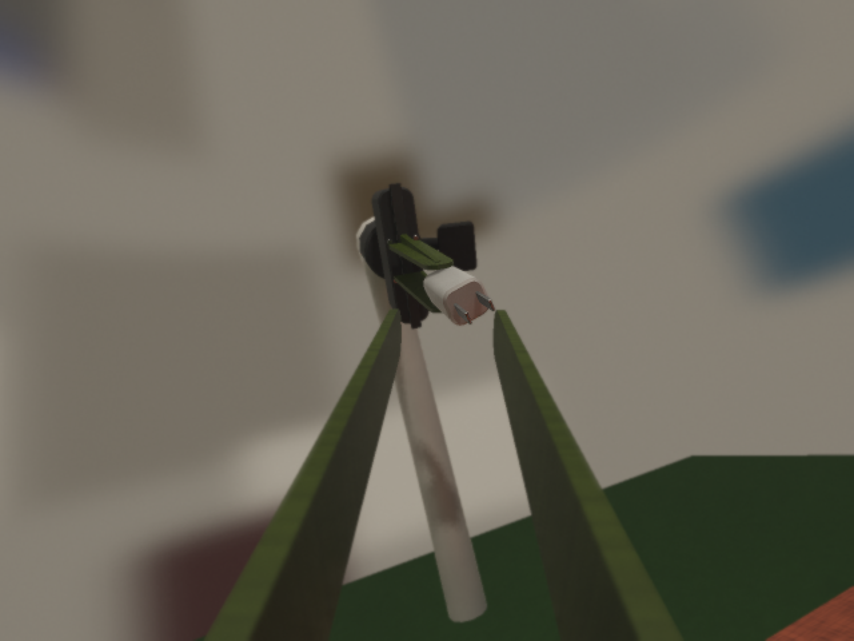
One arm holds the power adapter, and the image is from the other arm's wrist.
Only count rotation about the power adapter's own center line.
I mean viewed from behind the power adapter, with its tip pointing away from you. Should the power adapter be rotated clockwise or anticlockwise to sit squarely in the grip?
Anticlockwise
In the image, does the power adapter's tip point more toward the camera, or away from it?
Toward
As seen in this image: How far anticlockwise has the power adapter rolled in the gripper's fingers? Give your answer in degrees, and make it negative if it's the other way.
19
